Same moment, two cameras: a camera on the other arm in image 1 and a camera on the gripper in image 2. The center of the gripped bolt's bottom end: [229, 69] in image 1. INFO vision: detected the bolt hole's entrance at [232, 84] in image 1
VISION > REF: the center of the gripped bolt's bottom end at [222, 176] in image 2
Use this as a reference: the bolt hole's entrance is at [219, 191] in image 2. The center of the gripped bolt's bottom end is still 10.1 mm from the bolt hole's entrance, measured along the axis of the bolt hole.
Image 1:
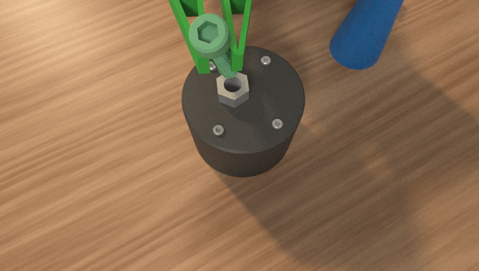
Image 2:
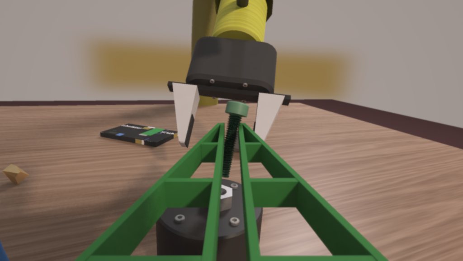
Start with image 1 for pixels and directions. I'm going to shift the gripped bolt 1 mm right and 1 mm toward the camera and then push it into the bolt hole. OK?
No. Tilt the gripped bolt's top 8° right and 18° away from the camera, pivoting on its tip. Then make that move, and guide it straight in.
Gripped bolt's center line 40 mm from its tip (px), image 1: [208, 32]
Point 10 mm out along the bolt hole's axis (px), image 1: [232, 71]
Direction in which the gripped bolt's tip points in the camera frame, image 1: [0.13, 0.06, 0.99]
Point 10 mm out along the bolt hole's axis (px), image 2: [220, 175]
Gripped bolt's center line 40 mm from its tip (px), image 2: [238, 104]
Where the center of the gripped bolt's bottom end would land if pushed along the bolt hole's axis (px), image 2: [221, 192]
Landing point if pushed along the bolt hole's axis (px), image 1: [229, 82]
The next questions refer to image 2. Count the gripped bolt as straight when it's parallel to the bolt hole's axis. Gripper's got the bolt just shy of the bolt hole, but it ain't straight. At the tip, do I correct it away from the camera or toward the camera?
Away
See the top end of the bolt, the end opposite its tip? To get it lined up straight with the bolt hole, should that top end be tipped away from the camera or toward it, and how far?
Toward the camera, 18 degrees.
